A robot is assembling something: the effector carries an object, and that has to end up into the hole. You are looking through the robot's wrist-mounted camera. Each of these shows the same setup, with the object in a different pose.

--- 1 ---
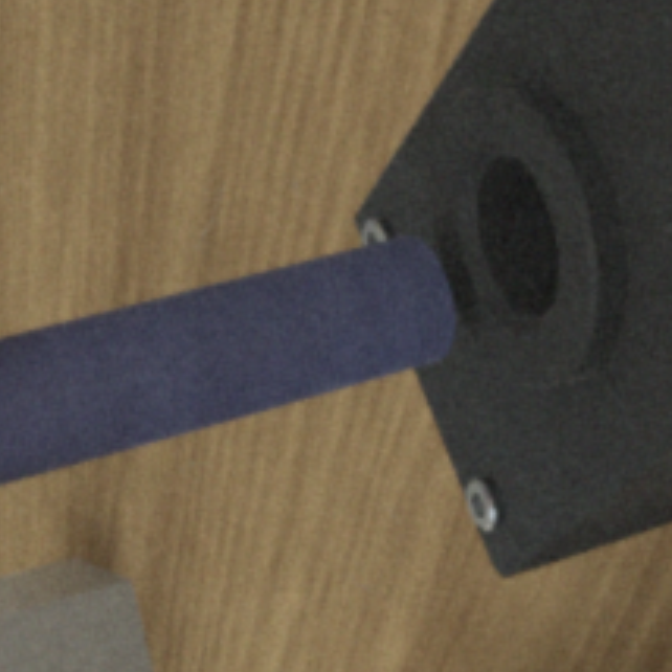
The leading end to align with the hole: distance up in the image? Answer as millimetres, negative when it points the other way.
2.8
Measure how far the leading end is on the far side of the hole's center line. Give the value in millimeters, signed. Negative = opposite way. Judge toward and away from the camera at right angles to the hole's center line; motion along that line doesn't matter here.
11.1

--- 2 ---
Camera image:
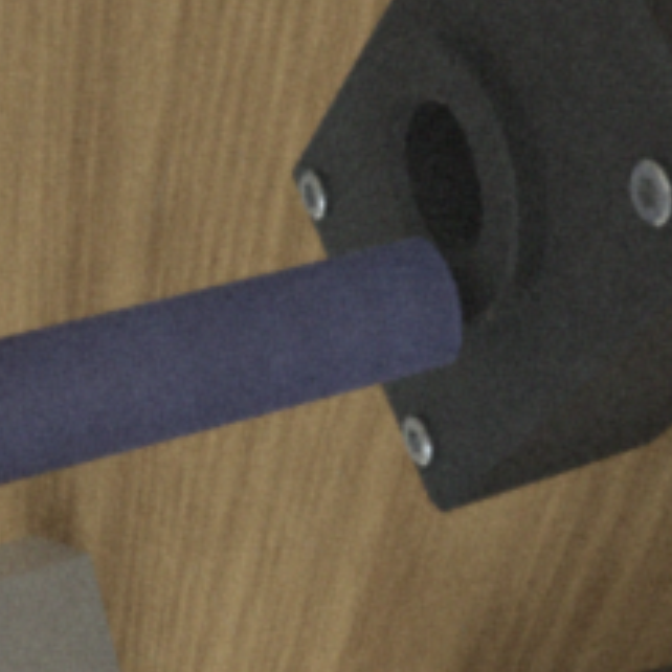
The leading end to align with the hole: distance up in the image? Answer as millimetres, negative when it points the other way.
8.7
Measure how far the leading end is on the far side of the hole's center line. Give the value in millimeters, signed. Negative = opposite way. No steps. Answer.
1.1

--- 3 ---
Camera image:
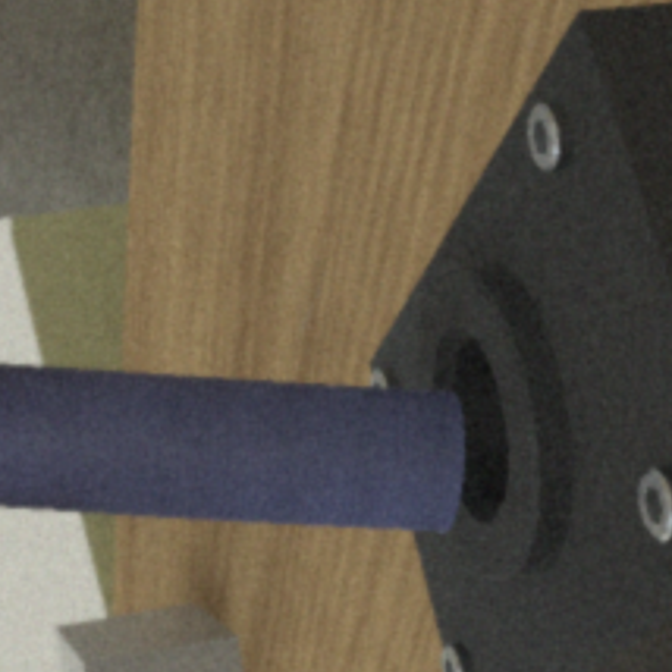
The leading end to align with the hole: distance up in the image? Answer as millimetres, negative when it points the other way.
2.3
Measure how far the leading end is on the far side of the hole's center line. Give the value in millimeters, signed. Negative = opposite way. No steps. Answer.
2.0

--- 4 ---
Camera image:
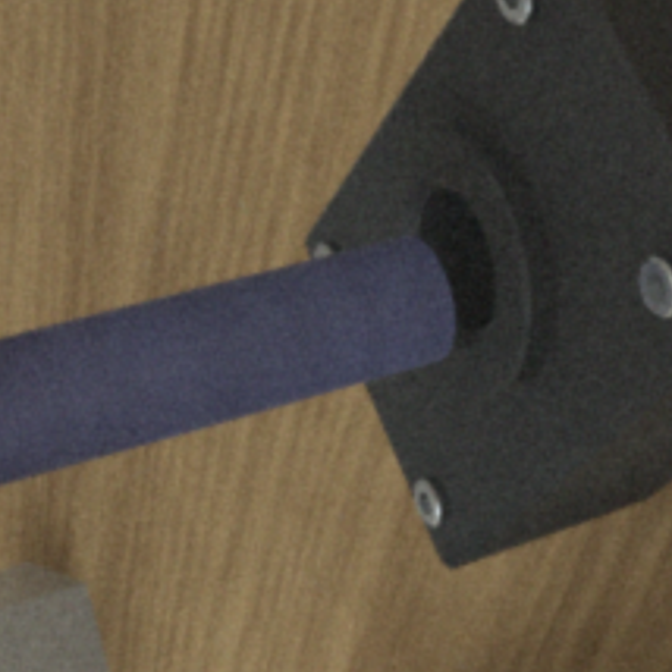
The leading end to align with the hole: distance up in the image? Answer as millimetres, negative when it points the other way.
2.1
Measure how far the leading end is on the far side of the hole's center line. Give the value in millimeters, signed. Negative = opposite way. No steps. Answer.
-3.2

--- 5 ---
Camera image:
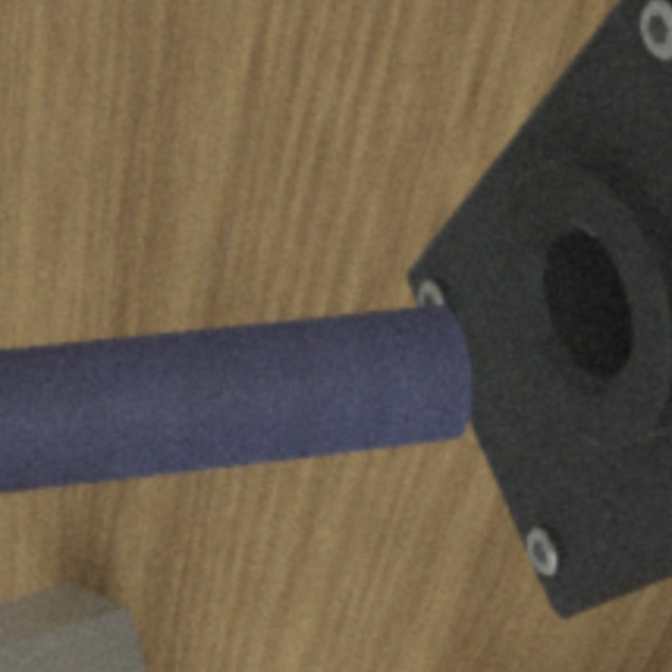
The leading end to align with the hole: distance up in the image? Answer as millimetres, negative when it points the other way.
1.9
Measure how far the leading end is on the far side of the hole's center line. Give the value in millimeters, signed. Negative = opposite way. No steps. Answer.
0.9

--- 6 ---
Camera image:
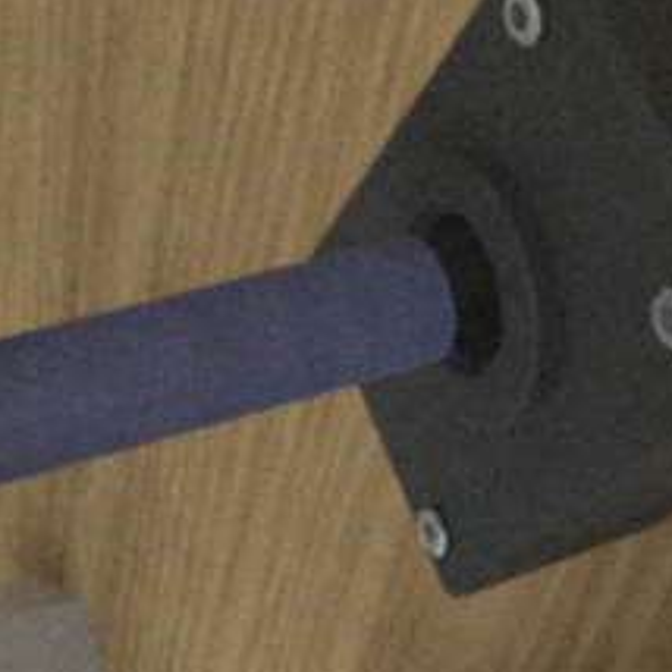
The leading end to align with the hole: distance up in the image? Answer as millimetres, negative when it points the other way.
0.0
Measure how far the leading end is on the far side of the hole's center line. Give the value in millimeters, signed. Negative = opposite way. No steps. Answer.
0.0
